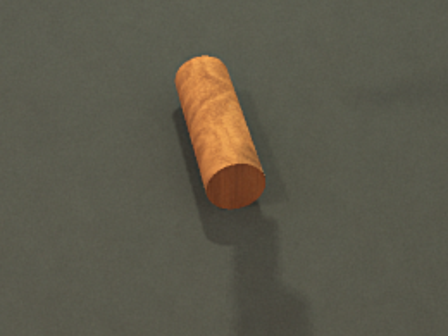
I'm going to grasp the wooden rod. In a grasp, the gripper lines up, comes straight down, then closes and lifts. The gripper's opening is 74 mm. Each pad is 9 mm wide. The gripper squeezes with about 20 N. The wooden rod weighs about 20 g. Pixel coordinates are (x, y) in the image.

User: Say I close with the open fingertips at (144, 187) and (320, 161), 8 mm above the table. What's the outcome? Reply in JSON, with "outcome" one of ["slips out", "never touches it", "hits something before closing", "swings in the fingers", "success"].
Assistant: {"outcome": "success"}
